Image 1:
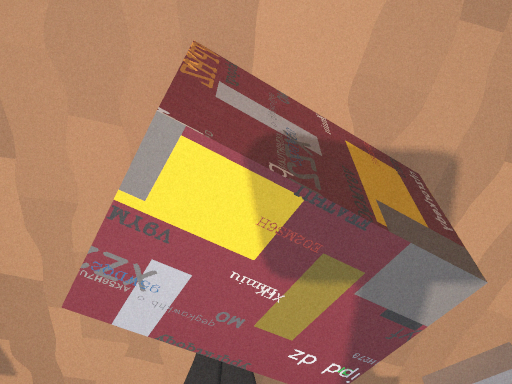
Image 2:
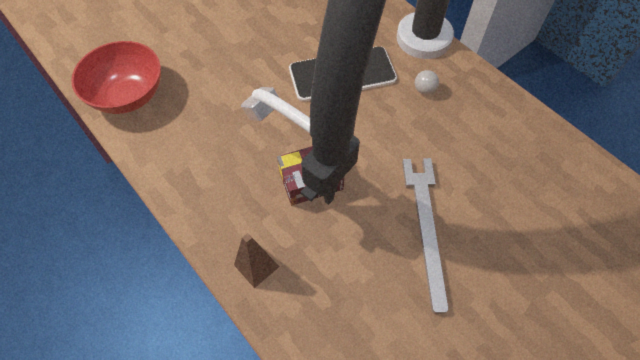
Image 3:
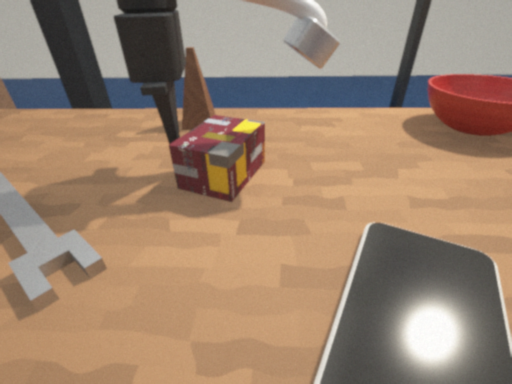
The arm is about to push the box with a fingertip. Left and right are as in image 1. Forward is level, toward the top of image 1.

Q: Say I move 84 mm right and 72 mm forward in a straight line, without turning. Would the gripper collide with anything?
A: Yes.
